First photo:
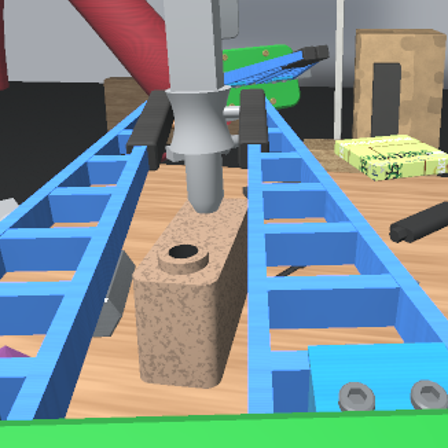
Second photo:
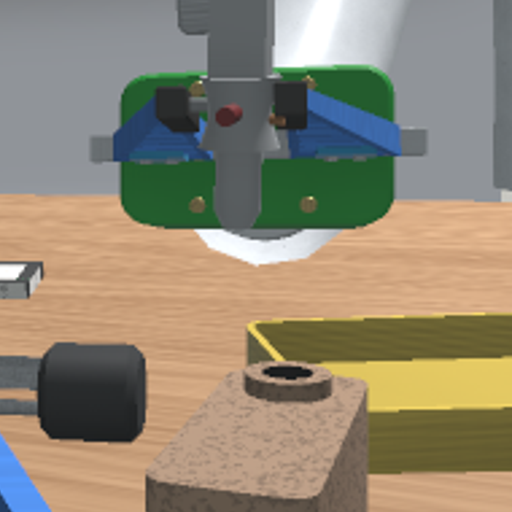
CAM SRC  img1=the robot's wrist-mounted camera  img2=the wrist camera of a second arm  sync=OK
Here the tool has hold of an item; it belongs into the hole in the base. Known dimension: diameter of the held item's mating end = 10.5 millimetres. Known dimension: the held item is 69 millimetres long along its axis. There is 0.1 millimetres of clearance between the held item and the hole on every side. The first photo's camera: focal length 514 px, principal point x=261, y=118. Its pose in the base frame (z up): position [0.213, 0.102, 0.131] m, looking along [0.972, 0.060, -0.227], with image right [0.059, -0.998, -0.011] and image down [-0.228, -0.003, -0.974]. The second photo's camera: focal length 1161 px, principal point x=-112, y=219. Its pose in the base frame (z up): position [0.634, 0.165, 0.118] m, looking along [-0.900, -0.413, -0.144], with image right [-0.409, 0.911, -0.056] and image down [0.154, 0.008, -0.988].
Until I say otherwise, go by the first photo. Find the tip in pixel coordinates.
x=206, y=209

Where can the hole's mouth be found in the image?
x=183, y=251

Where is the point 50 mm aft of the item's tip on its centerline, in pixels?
x=194, y=37

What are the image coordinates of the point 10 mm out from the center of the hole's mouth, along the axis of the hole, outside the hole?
x=181, y=225

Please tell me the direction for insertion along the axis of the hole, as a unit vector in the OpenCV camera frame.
[0.01, 0.97, 0.23]

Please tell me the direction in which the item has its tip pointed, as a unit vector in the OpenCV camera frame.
[0.05, 0.98, 0.19]

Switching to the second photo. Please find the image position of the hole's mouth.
x=287, y=372

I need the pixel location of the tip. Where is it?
x=237, y=227

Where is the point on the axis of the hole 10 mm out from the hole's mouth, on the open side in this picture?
x=287, y=327

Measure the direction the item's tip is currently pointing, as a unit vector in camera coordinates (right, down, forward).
[0.04, 0.98, 0.19]

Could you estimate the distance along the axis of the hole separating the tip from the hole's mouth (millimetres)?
27.3 mm

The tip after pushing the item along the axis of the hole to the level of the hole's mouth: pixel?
x=238, y=339

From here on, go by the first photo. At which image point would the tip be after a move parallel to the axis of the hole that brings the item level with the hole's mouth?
x=210, y=293

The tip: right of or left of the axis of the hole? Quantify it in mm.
right, 8.1 mm

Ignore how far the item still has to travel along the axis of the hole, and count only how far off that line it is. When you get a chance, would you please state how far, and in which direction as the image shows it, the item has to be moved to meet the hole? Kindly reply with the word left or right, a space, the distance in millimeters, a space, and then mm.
left 8.1 mm

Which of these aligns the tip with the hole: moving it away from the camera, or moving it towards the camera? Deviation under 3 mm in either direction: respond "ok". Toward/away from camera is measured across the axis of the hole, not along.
away

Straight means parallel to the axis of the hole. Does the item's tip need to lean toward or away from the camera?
It needs to lean away from the camera.

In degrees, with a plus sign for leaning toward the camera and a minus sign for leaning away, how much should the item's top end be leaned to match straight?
+3°

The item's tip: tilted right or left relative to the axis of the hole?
right

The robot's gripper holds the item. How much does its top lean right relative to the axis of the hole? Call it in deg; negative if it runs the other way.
-2

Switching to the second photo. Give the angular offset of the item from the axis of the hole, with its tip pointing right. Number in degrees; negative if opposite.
-2
